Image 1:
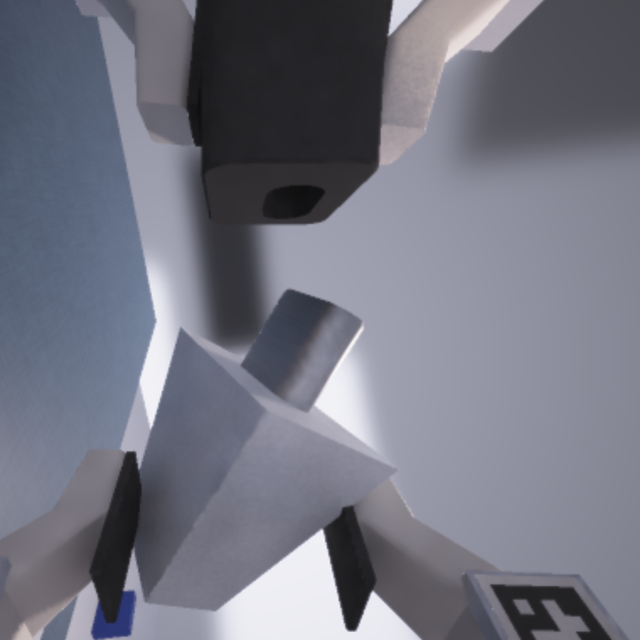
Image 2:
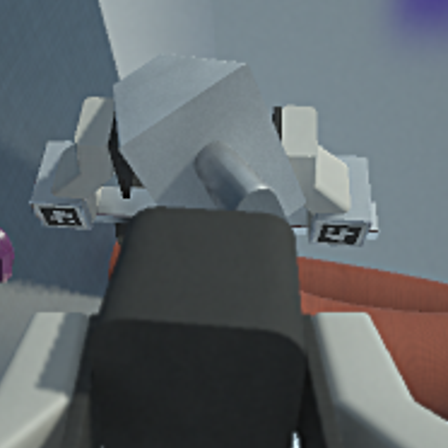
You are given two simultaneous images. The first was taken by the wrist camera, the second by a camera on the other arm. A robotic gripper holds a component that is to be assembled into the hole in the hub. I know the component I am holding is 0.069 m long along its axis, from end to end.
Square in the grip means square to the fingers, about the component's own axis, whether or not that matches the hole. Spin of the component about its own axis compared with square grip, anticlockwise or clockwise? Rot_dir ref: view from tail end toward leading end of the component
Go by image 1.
Clockwise
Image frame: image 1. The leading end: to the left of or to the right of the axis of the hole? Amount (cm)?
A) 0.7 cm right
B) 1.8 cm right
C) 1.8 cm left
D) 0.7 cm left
A
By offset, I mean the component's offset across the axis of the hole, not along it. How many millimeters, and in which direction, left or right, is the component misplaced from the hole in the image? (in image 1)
7 mm, right
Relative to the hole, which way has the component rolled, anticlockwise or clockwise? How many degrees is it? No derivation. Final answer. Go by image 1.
Clockwise, 26°
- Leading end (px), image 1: [322, 304]
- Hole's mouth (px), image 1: [289, 204]
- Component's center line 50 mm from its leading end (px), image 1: [207, 494]
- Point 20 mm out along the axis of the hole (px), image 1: [287, 300]
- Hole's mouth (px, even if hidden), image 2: [226, 292]
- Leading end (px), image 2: [266, 227]
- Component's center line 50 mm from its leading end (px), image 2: [178, 127]
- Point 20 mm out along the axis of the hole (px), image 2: [231, 227]
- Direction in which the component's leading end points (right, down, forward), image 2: [0.40, 0.49, -0.78]
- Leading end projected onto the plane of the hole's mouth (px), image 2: [267, 295]
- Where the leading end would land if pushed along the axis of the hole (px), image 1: [326, 204]
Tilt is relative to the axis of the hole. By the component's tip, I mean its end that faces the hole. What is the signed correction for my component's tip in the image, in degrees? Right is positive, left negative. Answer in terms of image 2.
-29°
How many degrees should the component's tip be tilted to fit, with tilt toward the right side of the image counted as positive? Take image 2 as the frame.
-29°
